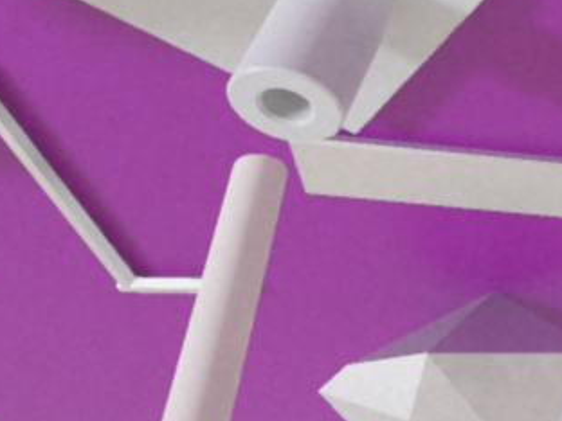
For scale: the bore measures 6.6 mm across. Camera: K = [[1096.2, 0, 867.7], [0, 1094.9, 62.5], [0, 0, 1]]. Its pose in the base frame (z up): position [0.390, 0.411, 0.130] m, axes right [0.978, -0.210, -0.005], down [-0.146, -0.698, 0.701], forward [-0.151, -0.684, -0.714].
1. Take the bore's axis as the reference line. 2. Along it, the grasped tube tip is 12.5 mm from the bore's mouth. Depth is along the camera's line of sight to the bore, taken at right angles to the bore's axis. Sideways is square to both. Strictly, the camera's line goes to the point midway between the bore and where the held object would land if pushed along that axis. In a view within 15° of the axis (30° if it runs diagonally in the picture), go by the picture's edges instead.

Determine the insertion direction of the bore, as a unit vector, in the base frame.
[0.00, 0.00, -1.00]
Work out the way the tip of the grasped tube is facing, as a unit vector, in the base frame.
[-0.19, 0.05, -0.98]
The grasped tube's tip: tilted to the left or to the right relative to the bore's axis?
left
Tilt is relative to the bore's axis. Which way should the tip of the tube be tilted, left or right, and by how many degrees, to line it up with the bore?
Right, 9 degrees
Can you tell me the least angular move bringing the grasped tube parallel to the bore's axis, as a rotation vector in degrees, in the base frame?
[-3, -11, 0]
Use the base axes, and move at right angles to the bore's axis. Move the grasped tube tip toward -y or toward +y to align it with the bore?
-y
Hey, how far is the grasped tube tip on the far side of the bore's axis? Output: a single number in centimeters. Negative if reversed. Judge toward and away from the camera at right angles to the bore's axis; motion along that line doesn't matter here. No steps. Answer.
-0.27
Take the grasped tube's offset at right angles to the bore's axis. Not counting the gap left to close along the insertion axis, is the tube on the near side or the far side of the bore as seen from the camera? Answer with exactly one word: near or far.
near
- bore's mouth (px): [285, 107]
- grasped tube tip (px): [260, 170]
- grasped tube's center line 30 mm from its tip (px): [207, 379]
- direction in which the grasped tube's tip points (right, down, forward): [-0.19, -0.69, 0.70]
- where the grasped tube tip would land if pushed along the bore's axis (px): [297, 99]
